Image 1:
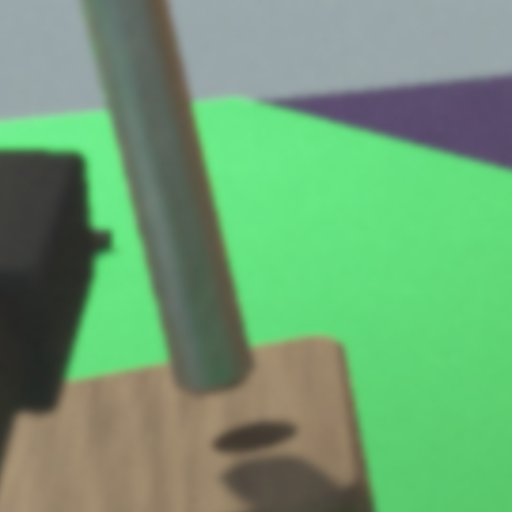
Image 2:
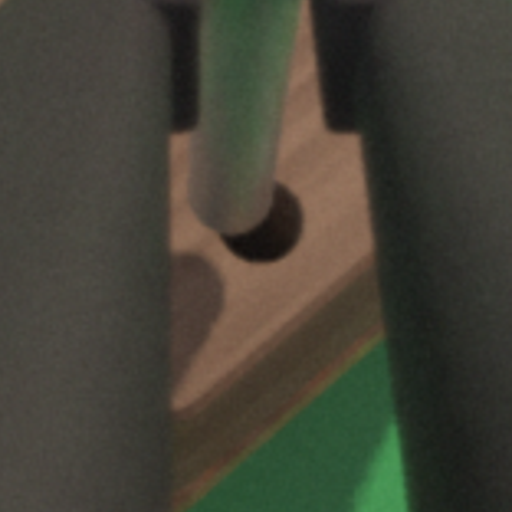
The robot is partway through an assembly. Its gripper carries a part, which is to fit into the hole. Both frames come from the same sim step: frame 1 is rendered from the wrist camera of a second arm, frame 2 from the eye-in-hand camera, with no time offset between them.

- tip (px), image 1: (217, 385)
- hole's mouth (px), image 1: (255, 436)
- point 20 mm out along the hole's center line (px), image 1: (216, 243)
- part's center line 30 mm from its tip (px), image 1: (145, 87)
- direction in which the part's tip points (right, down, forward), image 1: [0.21, 0.96, 0.19]
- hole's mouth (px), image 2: (259, 221)
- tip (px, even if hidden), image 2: (229, 197)
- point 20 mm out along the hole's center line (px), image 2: (271, 159)
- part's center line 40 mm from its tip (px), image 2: (246, 24)
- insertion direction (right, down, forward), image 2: [-0.02, 0.42, 0.91]
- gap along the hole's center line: 6.5 mm
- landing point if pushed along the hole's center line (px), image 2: (227, 216)
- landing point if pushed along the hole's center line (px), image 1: (230, 448)

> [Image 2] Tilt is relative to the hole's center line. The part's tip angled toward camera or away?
toward

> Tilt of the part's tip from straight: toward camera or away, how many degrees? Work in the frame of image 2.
Toward, 3°

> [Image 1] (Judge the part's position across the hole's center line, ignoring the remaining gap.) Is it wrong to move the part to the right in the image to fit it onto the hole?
No
